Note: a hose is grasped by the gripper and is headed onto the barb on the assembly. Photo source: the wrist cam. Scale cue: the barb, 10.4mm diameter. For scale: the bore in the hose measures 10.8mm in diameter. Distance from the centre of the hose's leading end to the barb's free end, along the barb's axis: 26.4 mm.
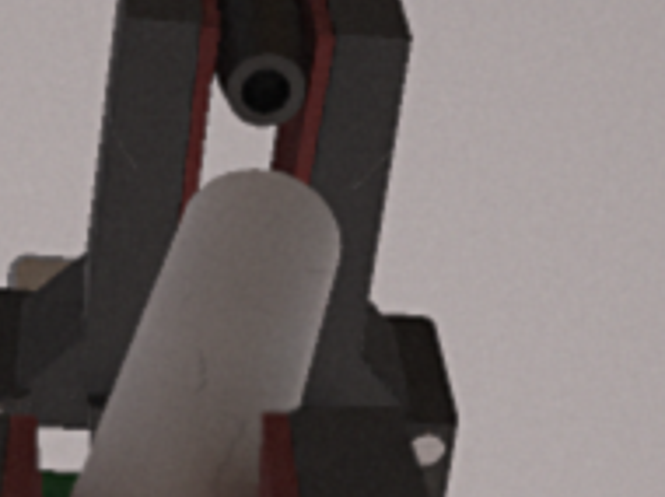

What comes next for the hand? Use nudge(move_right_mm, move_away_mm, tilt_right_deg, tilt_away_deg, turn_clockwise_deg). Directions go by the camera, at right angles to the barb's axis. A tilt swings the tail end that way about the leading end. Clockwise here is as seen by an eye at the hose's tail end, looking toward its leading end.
nudge(2.0, 0.2, 14, 1, 0)
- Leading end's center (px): (260, 238)
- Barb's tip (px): (265, 91)
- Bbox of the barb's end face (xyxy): [226, 54, 304, 127]
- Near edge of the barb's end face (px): (261, 55)
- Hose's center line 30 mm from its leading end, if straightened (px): (283, 457)
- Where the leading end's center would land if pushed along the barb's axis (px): (246, 93)
